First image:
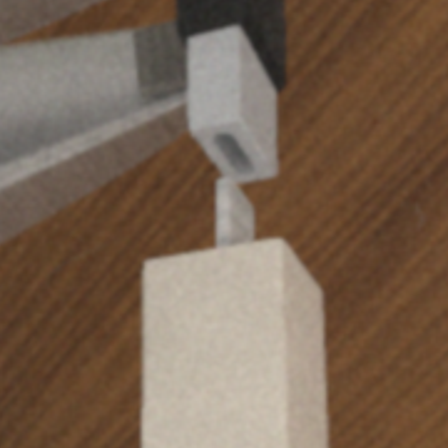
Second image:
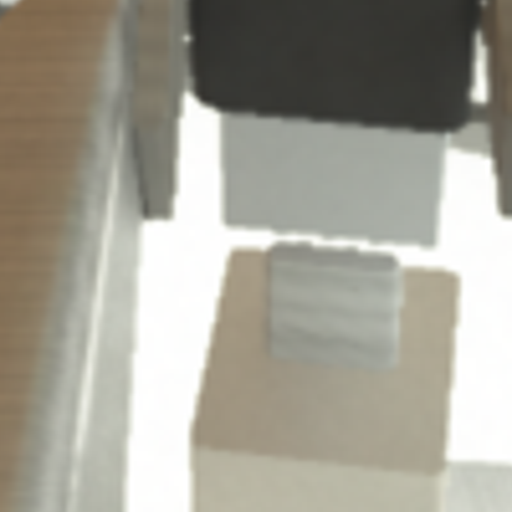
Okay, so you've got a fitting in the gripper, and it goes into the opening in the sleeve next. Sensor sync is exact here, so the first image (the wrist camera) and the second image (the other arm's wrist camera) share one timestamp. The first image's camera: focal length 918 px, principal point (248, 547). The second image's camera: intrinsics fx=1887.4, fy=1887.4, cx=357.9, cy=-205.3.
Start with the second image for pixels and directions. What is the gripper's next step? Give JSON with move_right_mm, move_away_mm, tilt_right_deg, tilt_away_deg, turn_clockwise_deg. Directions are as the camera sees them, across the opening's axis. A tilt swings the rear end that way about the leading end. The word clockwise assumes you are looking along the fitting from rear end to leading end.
{"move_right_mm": 0.1, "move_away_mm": 0.0, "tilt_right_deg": 1, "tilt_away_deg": 0, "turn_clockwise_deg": 0}
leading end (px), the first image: (235, 195)
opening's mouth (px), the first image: (234, 154)
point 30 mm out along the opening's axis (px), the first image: (237, 379)
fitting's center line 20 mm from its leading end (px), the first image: (237, 345)
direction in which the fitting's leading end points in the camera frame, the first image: [-0.02, -0.99, 0.11]
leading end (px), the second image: (333, 255)
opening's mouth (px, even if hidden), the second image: (335, 203)
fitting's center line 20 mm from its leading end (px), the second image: (328, 424)
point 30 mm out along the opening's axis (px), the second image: (331, 458)
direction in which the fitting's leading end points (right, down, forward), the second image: [0.03, -0.79, -0.61]
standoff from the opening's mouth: 5.5 mm
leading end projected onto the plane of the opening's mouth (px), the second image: (334, 203)
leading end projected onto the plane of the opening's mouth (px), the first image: (235, 155)
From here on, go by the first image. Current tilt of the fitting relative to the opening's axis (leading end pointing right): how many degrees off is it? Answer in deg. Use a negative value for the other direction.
0
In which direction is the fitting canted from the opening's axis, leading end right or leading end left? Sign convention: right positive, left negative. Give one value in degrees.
0
